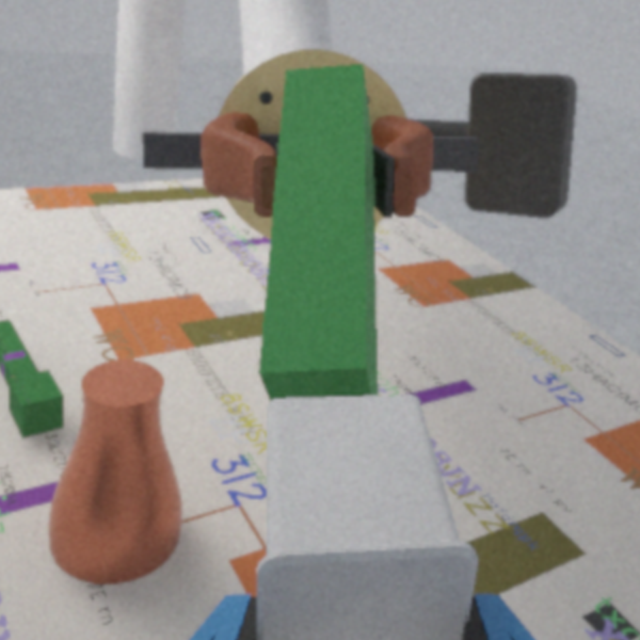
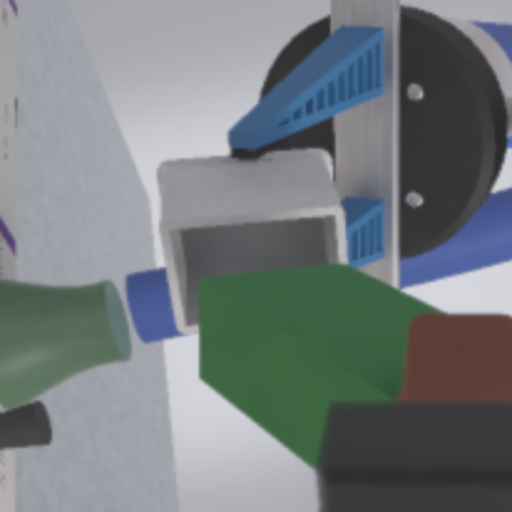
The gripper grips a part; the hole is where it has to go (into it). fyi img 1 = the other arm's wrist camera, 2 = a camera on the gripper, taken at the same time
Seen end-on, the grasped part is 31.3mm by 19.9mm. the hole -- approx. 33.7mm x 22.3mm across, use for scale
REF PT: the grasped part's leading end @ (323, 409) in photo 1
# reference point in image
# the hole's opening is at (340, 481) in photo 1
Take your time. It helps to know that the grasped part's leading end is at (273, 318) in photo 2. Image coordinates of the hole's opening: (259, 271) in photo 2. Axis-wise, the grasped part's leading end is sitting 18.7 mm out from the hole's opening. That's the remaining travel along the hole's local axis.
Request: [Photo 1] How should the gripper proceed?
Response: Swing the part's back end 8 degrees left and 25 degrees away from the camera, pivoting on its tip. Roll it 10 degrees counterclockwise, as seen from its back end. Move the part 1.5 mm right and 1.6 mm away from the camera. Then slide it straight in.
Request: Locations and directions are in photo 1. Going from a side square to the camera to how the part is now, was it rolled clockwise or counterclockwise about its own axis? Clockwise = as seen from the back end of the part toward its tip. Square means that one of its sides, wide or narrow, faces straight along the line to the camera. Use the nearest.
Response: Clockwise
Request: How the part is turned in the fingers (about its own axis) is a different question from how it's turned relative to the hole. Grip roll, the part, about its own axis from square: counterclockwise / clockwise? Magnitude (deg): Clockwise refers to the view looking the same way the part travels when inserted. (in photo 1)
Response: Clockwise, 11 degrees
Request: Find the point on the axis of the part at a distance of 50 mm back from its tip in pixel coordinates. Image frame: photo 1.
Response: (328, 216)
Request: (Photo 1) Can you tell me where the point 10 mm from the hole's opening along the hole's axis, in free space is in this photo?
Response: (335, 443)
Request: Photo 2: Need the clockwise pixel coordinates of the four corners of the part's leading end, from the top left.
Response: (198, 277), (344, 262), (338, 354), (198, 378)
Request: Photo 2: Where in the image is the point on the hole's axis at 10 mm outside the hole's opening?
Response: (262, 292)
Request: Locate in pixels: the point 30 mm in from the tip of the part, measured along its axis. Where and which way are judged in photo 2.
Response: (357, 370)
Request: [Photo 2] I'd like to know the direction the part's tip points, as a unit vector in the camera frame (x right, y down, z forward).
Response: [-0.62, -0.35, 0.70]
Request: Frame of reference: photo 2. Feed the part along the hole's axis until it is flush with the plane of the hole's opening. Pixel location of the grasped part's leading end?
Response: (267, 278)
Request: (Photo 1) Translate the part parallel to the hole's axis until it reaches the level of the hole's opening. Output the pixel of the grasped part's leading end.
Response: (330, 476)
